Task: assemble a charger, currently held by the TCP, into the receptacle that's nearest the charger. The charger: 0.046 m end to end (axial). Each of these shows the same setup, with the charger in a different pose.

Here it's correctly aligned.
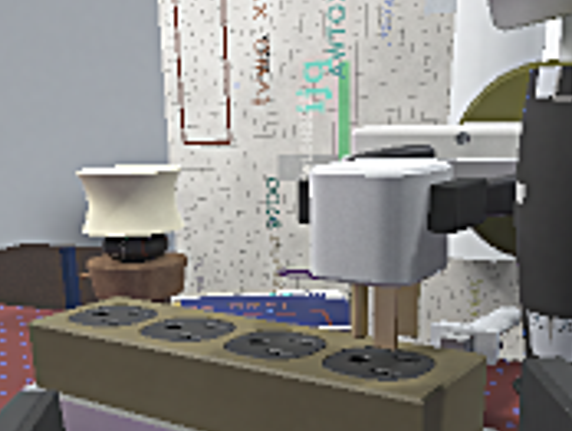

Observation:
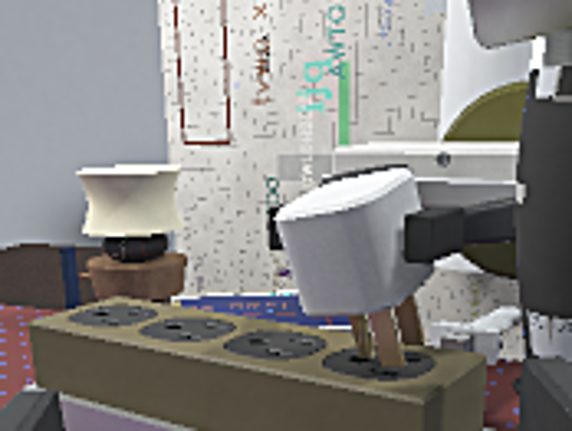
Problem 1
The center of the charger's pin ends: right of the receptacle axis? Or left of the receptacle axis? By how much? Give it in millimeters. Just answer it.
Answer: right, 2.4 mm
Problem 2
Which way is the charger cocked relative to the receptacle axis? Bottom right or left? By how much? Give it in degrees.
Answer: right, 15°
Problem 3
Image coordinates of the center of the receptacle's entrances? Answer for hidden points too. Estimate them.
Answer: (378, 362)
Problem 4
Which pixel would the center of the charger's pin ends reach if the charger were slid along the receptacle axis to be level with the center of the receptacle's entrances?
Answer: (387, 364)

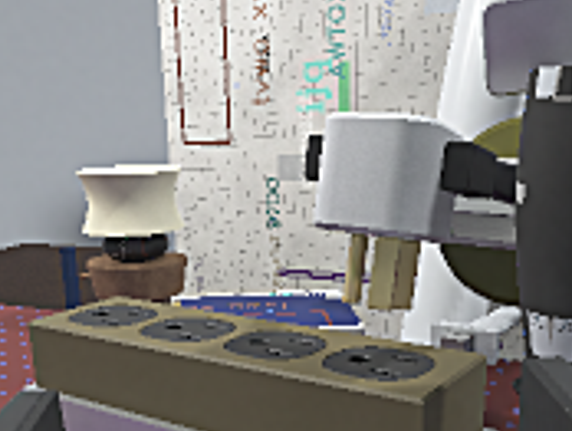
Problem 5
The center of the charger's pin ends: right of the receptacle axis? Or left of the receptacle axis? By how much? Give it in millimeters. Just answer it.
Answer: left, 2.1 mm
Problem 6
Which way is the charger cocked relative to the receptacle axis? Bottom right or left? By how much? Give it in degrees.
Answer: left, 7°
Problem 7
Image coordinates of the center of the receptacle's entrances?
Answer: (378, 362)
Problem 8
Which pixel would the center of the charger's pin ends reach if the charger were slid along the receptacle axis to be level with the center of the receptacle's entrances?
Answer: (370, 367)

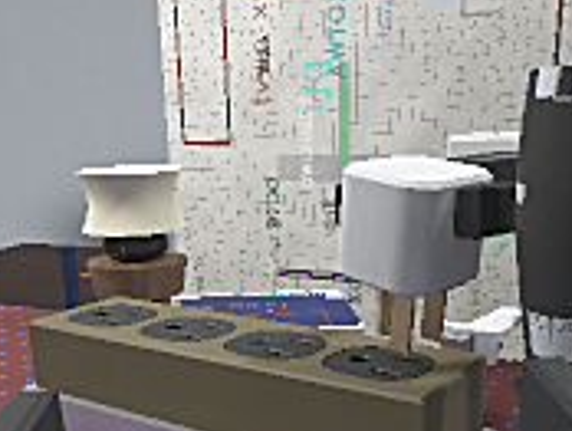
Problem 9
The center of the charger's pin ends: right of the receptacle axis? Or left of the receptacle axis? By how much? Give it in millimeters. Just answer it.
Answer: right, 5.7 mm
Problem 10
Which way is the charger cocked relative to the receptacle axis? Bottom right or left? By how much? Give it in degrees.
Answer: left, 4°
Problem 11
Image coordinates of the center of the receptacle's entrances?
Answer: (378, 362)
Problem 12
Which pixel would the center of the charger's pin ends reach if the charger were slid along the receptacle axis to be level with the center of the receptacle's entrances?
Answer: (399, 360)

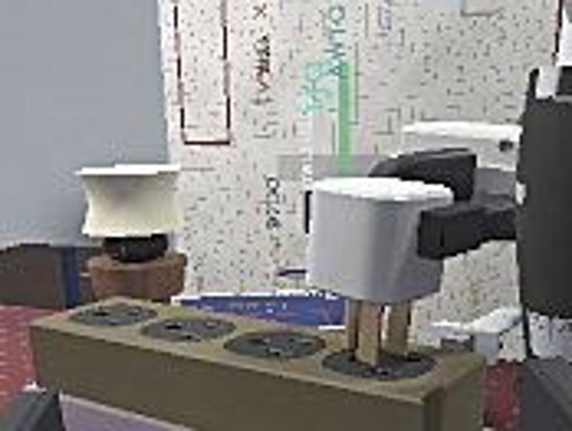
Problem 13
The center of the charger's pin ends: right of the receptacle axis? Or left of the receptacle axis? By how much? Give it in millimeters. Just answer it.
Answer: left, 3.1 mm
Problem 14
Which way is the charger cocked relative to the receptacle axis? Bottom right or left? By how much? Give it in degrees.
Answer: left, 5°
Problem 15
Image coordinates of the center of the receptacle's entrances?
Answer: (378, 362)
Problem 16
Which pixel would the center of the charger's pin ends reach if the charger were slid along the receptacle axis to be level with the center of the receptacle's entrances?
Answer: (366, 356)

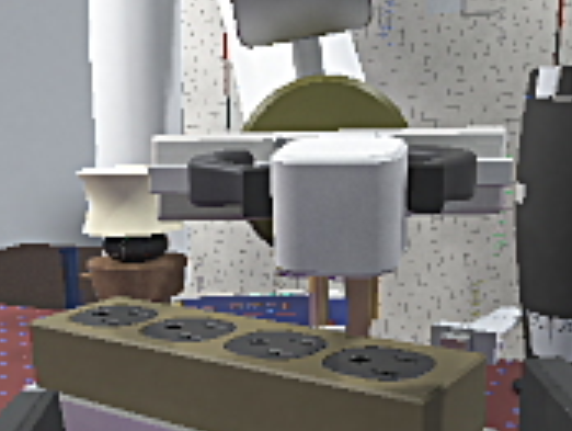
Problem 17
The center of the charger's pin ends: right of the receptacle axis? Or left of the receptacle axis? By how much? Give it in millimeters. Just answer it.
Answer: left, 9.6 mm
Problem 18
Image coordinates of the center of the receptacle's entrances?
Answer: (378, 362)
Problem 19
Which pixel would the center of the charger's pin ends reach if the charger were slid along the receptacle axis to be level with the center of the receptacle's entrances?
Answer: (342, 369)

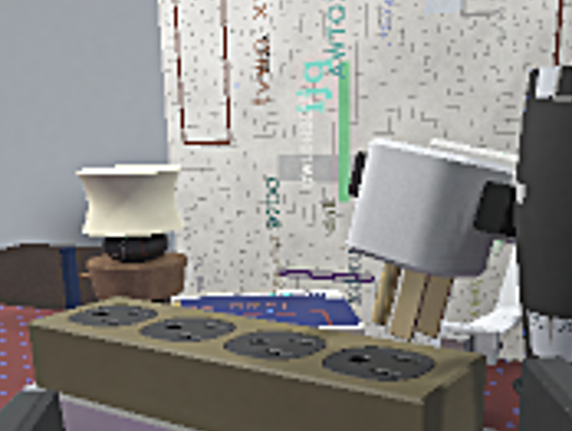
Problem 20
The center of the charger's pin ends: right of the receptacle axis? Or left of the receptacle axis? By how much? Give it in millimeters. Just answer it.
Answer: right, 4.7 mm
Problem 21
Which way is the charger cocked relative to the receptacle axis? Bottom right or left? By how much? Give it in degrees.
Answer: left, 13°
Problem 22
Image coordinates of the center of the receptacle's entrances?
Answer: (378, 362)
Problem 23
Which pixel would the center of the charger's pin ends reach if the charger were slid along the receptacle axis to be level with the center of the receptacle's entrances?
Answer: (396, 366)

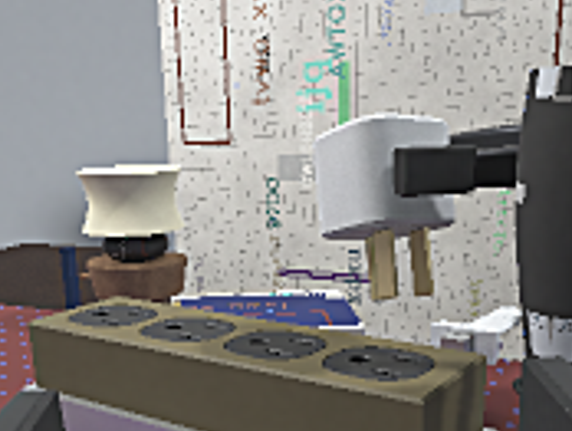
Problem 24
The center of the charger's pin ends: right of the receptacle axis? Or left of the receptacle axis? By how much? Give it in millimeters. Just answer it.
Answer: right, 3.8 mm
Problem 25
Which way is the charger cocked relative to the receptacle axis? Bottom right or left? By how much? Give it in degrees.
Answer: right, 6°
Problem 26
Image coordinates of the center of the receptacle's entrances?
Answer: (378, 362)
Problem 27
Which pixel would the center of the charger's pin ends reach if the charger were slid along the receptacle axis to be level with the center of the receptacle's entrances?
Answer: (392, 353)
